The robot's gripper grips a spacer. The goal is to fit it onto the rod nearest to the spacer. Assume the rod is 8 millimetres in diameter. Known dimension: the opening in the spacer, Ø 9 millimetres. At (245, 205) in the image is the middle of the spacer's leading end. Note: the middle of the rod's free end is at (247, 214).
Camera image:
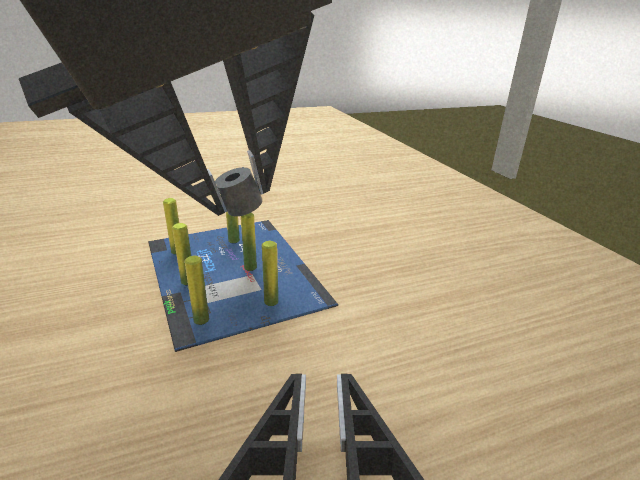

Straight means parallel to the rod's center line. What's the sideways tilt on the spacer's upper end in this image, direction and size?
Left, 18°

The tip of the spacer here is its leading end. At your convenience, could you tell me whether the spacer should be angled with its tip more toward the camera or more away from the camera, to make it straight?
Toward

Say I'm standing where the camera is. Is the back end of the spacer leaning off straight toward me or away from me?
Toward

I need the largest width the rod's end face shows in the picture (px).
11 px

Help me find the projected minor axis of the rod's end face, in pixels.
5 px

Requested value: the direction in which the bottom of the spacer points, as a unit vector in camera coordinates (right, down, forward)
[0.27, 0.78, 0.57]

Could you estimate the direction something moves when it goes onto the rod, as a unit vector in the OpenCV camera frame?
[-0.03, 0.88, 0.47]

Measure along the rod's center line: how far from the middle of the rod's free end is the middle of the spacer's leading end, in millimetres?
5 mm

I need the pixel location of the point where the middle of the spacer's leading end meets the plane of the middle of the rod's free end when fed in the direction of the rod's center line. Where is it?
(245, 213)

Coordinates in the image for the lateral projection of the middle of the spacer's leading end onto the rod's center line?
(246, 206)

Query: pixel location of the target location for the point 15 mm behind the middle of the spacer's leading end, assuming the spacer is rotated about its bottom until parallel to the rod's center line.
(243, 181)
